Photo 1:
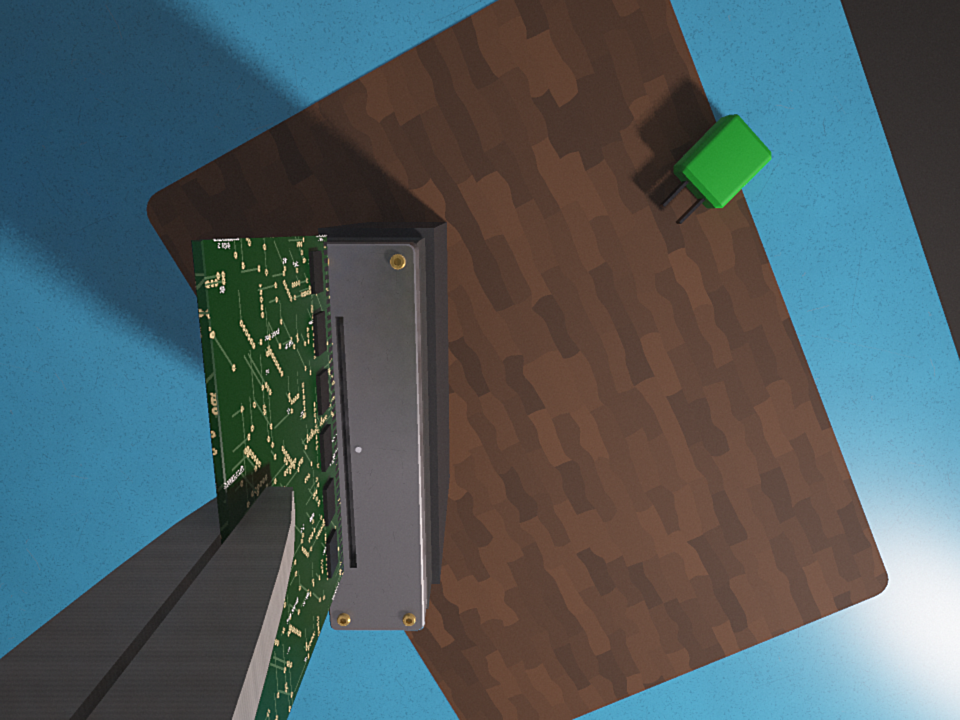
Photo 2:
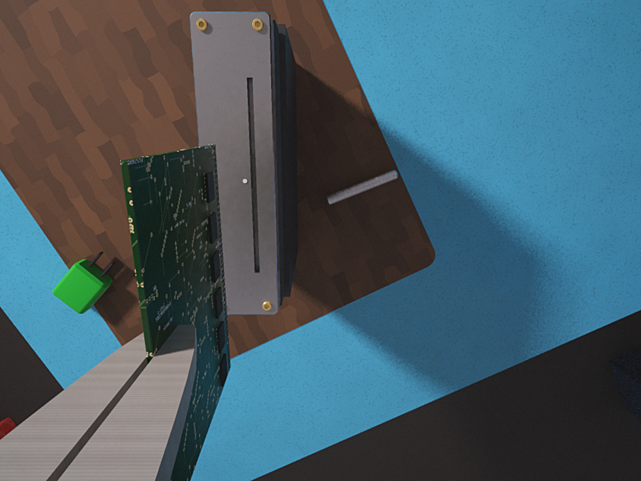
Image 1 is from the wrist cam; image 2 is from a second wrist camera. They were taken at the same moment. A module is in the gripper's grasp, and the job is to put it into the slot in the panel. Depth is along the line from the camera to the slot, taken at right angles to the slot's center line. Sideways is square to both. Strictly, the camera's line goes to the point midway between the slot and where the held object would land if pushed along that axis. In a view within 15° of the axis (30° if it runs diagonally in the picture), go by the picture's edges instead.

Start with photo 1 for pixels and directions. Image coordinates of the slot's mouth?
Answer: (346, 449)

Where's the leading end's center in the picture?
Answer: (333, 413)

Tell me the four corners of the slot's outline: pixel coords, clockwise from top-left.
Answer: (335, 320), (343, 320), (356, 564), (349, 564)

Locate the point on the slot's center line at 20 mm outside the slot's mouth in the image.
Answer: (333, 474)

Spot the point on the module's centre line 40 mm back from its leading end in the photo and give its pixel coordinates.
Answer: (286, 473)

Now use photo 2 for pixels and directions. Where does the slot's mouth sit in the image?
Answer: (253, 181)

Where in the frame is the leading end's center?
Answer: (221, 264)

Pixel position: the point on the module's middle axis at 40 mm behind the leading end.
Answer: (190, 310)

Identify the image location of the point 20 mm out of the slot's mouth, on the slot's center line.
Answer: (246, 185)

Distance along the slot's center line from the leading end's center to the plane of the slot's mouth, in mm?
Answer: 43.4 mm

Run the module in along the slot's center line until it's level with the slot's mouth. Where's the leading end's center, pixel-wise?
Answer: (242, 238)

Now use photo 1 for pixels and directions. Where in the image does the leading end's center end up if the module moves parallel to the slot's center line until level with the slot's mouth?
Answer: (362, 370)

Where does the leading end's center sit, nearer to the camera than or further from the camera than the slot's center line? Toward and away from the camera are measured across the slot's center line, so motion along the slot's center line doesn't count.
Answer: nearer

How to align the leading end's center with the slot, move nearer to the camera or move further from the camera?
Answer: further

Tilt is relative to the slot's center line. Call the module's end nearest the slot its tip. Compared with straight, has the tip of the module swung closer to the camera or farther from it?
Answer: farther

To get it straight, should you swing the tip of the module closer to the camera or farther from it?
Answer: closer

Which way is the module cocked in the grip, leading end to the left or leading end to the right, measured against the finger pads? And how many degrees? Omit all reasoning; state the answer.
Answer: 0 degrees
